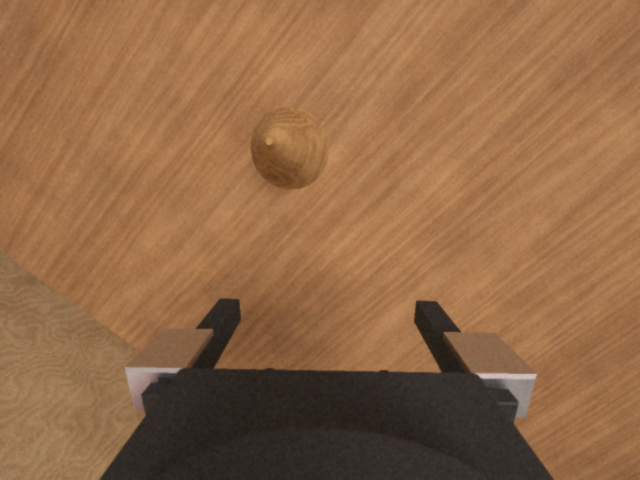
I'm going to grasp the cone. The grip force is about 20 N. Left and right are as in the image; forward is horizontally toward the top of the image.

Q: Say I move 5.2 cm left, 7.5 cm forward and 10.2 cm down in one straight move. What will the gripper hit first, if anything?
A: The cone
